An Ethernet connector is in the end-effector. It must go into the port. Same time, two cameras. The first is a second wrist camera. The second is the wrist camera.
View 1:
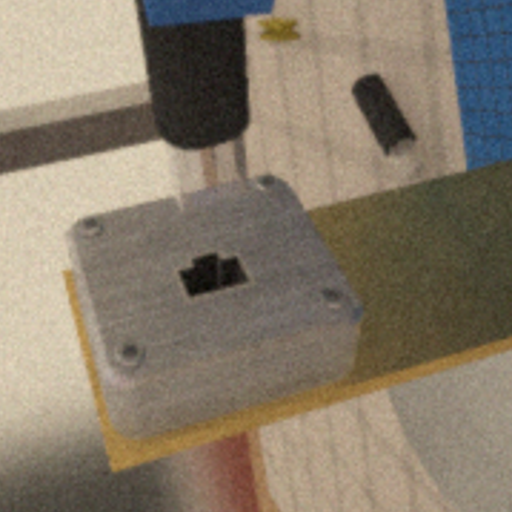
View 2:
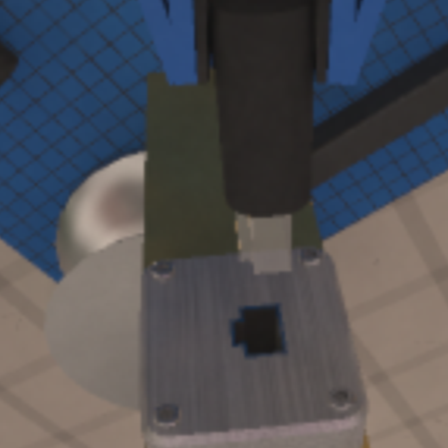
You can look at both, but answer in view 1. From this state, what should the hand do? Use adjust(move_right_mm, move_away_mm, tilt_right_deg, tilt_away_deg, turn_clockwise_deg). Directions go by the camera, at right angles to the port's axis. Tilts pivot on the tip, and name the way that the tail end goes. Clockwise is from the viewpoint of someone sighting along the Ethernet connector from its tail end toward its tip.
adjust(0.4, 1.9, 4, 0, 0)
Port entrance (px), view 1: (213, 276)
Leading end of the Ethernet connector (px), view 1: (209, 191)
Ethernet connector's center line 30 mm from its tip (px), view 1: (192, 38)
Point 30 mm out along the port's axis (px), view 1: (211, 155)
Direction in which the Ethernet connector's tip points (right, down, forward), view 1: [0.10, 0.74, 0.66]
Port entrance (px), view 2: (262, 330)
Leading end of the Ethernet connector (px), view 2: (269, 249)
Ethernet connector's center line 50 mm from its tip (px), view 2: (261, 3)
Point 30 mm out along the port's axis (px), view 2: (258, 220)
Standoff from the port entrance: 23.8 mm
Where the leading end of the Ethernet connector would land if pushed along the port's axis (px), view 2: (271, 333)
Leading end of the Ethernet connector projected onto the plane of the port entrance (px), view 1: (211, 284)
